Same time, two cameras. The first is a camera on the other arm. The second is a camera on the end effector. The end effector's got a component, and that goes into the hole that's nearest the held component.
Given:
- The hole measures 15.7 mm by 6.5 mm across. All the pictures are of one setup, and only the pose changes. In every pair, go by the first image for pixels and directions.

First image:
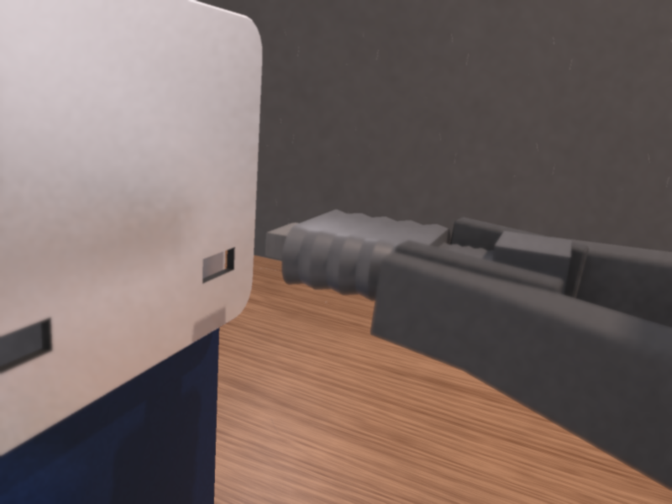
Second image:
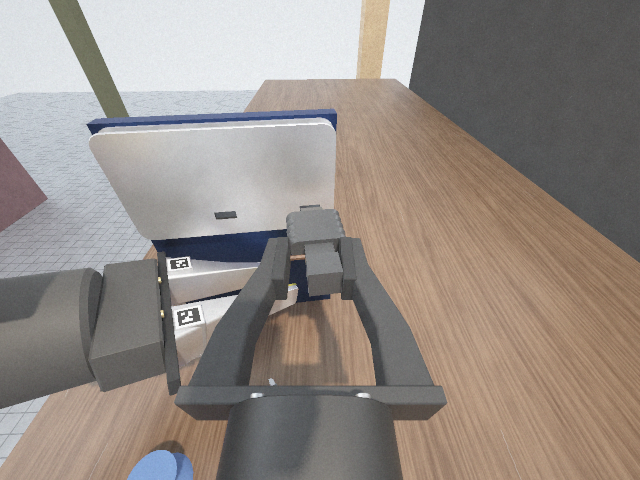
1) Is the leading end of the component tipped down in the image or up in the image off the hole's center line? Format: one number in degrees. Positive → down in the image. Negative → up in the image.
0.0
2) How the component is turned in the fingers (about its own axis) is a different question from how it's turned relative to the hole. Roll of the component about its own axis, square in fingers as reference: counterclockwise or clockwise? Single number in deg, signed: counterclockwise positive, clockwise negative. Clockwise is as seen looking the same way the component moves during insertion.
0.2
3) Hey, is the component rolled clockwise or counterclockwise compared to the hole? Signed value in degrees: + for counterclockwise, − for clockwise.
0.0
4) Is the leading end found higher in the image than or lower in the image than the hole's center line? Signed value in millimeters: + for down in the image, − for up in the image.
-9.3
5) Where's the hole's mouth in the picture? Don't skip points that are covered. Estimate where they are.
(219, 264)
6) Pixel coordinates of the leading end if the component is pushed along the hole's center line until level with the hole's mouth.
(219, 228)

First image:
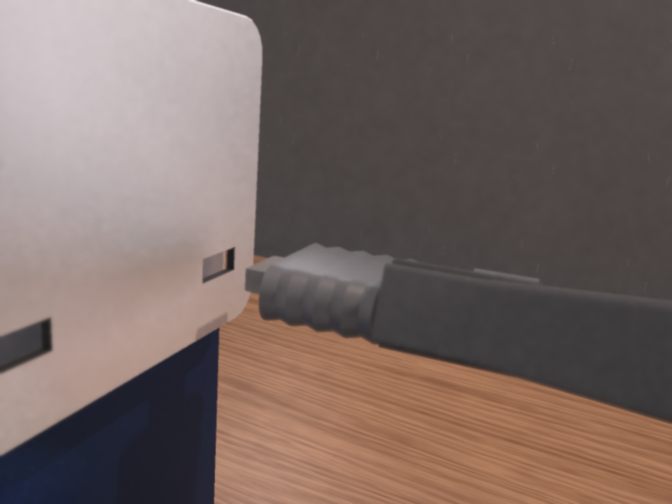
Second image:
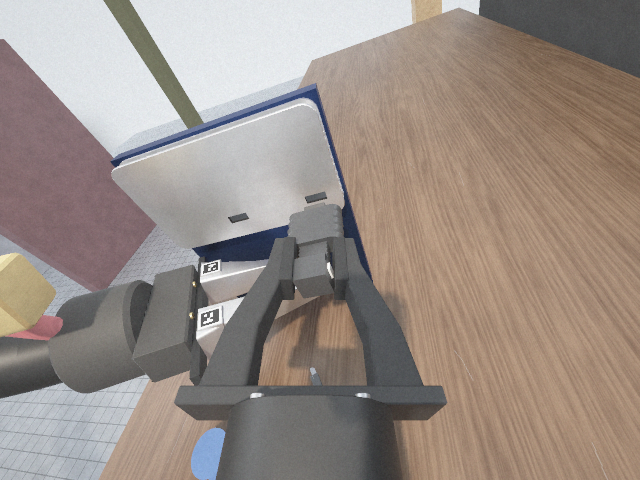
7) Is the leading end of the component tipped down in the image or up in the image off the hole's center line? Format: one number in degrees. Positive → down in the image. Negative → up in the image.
-0.1
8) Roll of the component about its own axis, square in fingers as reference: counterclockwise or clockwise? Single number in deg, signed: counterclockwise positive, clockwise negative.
17.6
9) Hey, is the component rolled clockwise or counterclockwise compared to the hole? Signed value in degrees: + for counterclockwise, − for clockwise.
0.0
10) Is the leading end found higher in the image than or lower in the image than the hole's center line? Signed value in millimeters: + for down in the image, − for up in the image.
0.1
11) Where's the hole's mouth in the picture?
(219, 264)
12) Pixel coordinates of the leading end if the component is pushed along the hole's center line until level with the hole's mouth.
(218, 264)
